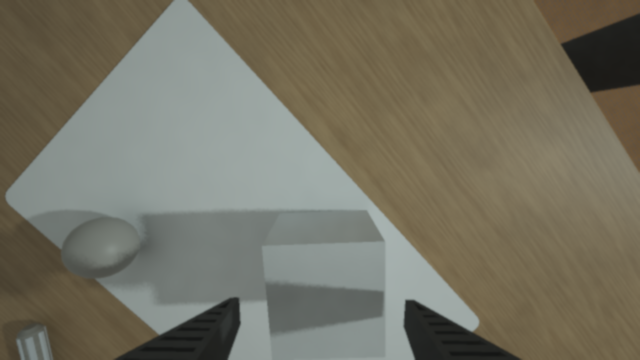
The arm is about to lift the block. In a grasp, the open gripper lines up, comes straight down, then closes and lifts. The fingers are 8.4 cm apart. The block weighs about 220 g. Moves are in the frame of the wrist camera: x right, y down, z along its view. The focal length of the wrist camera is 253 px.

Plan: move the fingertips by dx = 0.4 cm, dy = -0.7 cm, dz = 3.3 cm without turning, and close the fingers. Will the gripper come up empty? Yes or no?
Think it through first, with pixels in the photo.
Open fingertips: [261, 274] and [392, 275]
Their height above the table: 3.0 cm
Way in: clear.
The fingers overlap it by 2.6 cm from their tips.
Width at the pads: 6.4 cm
Once gripped, the pads press on it head-on.
Weight: about 220 g
Center of mass: [325, 275], 0.3 cm horizontally from the middle of where it's gripped
The pads can hold that.
Answer: No

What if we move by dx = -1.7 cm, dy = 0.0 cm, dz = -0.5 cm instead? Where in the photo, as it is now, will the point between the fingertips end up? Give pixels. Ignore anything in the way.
[286, 317]

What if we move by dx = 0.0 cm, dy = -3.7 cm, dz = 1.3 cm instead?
[321, 234]

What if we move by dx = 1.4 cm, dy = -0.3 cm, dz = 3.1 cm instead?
[343, 281]
